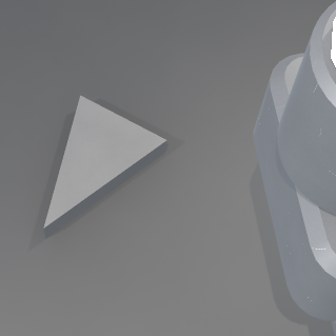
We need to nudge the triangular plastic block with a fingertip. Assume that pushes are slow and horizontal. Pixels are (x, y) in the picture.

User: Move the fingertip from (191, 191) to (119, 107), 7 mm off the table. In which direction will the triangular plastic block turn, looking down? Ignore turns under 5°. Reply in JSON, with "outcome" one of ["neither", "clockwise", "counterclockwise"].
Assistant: {"outcome": "counterclockwise"}
